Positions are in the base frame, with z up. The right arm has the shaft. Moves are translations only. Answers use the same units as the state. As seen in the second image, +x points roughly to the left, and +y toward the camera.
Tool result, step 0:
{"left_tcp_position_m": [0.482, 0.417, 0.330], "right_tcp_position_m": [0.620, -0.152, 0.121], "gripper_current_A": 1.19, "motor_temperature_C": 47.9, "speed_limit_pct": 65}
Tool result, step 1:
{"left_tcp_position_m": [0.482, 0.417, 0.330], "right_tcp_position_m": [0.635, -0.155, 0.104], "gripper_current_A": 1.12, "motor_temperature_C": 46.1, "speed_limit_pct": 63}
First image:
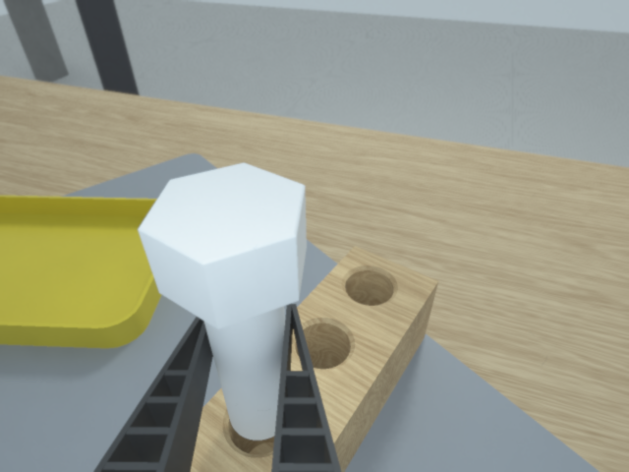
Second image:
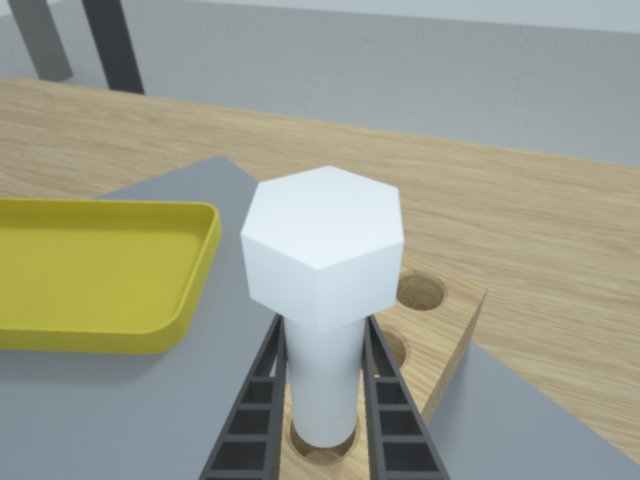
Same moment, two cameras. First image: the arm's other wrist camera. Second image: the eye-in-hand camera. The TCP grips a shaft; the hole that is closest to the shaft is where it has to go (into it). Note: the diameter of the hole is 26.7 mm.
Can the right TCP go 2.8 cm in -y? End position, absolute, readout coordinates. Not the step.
[0.635, -0.183, 0.104]
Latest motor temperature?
46.1 C
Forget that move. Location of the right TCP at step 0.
[0.620, -0.152, 0.121]
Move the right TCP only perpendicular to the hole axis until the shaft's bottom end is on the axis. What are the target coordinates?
[0.636, -0.155, 0.104]
